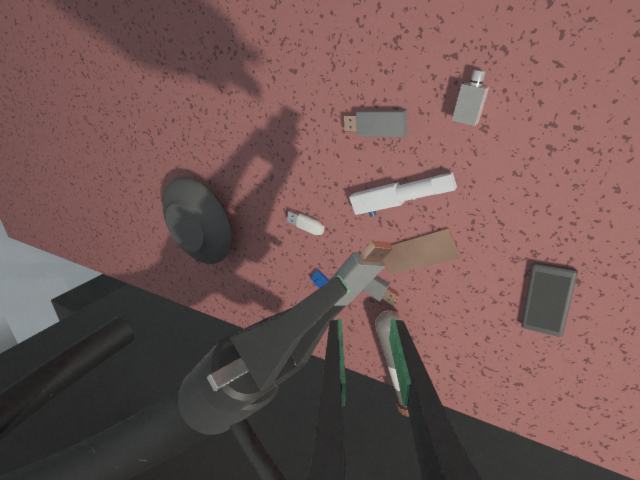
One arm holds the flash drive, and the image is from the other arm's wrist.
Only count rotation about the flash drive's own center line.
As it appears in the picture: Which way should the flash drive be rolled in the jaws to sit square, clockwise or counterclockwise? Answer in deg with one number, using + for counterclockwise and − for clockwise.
23
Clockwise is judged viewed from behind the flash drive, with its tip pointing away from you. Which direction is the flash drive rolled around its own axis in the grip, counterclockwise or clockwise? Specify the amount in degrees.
Counterclockwise, 23 degrees
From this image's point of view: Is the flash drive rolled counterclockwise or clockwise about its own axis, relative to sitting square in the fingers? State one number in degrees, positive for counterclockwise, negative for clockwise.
-23
